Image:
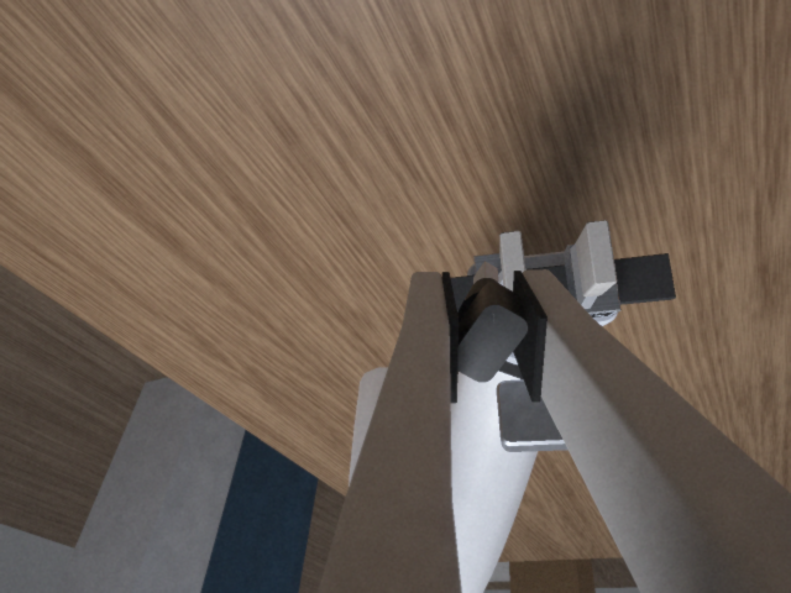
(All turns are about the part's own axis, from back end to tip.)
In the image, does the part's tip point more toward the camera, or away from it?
Away
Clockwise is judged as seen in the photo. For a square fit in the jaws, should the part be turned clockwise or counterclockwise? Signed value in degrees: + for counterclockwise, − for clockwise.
30
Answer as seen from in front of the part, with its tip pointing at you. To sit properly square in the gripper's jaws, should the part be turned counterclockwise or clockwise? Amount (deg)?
Clockwise, 30°
